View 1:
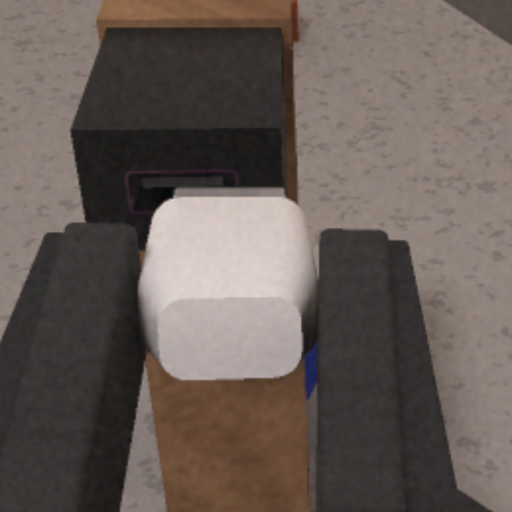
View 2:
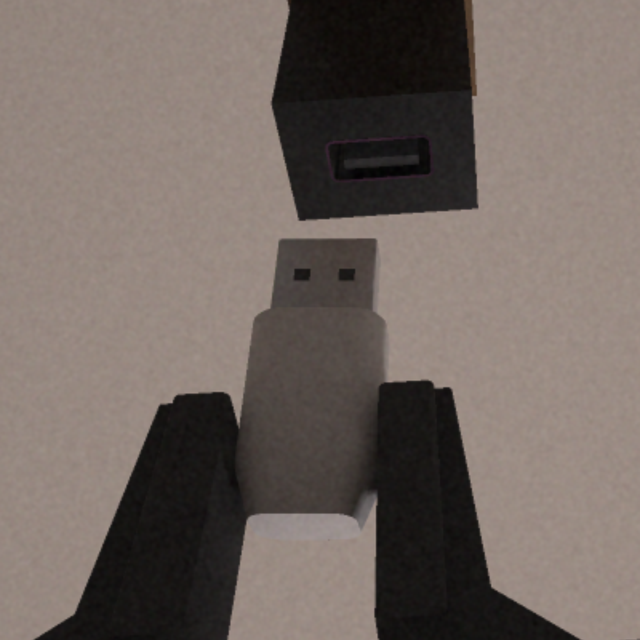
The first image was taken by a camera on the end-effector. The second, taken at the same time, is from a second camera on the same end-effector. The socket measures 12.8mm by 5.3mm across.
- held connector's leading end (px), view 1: (230, 206)
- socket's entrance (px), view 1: (183, 191)
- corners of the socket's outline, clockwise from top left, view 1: (127, 173), (234, 171), (237, 209), (132, 211)
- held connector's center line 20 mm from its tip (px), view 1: (230, 267)
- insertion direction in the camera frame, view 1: [-0.11, -0.58, 0.81]
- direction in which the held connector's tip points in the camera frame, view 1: [-0.17, -0.38, 0.91]
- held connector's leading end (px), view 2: (330, 249)
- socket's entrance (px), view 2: (380, 159)
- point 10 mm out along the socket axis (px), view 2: (378, 204)
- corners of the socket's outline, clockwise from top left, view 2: (327, 143), (428, 137), (431, 173), (334, 180)
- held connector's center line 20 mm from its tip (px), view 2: (317, 388)
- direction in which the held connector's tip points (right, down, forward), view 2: [0.00, -0.89, 0.45]
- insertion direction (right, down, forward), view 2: [-0.05, -0.77, 0.64]
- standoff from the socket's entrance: 11.9 mm
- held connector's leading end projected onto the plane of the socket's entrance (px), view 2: (336, 193)
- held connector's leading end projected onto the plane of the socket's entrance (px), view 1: (234, 157)
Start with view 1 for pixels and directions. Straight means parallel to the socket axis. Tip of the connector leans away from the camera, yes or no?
Yes
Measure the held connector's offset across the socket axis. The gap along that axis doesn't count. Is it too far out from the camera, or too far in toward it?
Too far in toward the camera, 5.7 mm.
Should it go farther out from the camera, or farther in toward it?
Farther out from the camera, 5.7 mm.
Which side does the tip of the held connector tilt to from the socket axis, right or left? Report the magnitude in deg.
0.8° left
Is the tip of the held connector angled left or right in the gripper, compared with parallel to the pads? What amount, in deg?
4.2° left
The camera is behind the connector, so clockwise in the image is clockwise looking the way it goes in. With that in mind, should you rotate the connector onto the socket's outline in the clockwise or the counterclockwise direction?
Rotate it in the counterclockwise direction.
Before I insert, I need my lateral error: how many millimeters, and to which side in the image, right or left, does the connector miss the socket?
5.5 mm, right
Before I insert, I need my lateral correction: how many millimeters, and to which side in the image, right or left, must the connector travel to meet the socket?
5.5 mm, left
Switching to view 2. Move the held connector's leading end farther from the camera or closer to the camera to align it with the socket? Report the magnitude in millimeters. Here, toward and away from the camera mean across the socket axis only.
5.8 mm closer
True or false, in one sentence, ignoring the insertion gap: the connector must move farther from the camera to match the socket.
False, it must not move farther from the camera.
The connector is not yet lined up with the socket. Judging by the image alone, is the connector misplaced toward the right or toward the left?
Toward the left
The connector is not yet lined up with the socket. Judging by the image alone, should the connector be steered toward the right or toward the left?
Toward the right
